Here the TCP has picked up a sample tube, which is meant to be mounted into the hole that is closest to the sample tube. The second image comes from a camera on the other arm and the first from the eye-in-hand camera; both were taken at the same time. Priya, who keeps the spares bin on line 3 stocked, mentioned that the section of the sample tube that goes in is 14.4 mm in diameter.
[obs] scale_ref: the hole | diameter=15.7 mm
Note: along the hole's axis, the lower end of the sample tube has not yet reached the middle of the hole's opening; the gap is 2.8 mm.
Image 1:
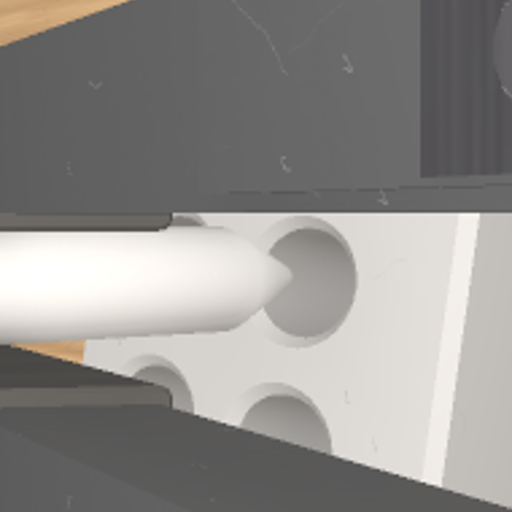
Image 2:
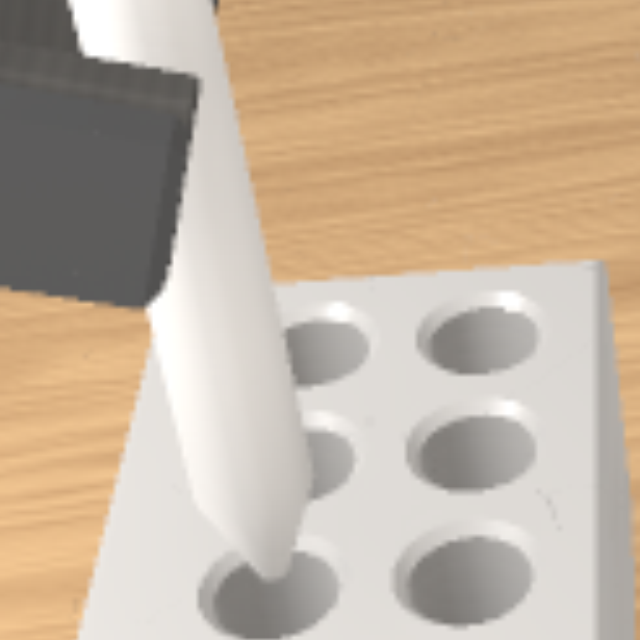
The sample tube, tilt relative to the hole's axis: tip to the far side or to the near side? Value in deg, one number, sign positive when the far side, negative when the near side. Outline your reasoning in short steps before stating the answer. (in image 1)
Tip at (281, 276)
30 mm back along its center line: (125, 281)
If it were straight, that would be at (123, 255)
The difference has a component of 5.1 px to the near side
At about 5.61 px/mm, that's 5.1 / 5.61 = 0.9 mm
Its rear end leans asin(0.9 / 30) = 2° that way, so its tip points to the far side
Answer: 2
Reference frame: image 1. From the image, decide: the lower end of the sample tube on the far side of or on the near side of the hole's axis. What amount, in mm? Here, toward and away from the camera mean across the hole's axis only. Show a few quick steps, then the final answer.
Image 1: tip at (281, 276), hole at (297, 281)
Image 2: tip at (274, 570), hole at (274, 585)
Let g be the gap along the axis, d the offset away from image 1's camera, and s the offset downward in image 1
s ≈ -0.3 mm
In image 1 it looks 2.1 mm out along the axis: 0.63 g + 0.78 d = 2.1
In image 2 it looks 1.8 mm out along the axis: 0.74 g - 0.18 d + 0.65 s = 1.8
Solving: g = 2.8 mm, d = 0.4 mm
Answer: far side, 0.4 mm
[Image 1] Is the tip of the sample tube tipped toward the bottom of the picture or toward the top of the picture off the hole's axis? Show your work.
Tip at (281, 276)
30 mm back along its center line: (125, 281)
If it were straight, that would be at (123, 255)
The difference has a component of 25.4 px toward the bottom of the picture
At about 7.64 px/mm, that's 25.4 / 7.64 = 3.3 mm
Its rear end leans asin(3.3 / 30) = 6° that way, so its tip points toward the top of the picture
Answer: up
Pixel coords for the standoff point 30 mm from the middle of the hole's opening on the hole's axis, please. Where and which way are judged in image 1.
(141, 260)
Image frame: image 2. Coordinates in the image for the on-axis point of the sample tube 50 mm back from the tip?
(191, 217)
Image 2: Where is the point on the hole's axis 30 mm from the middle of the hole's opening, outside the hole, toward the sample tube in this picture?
(231, 399)
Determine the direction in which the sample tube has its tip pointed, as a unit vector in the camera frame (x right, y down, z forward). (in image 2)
[0.09, 0.87, 0.48]
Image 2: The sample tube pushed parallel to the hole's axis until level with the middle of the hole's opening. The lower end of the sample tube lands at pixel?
(277, 587)
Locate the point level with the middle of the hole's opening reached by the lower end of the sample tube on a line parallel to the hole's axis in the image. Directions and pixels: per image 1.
(294, 278)
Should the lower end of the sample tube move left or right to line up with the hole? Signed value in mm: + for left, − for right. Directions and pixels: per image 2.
0.3
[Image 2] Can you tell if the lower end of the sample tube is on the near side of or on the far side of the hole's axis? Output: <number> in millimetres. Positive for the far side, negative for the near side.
-0.5
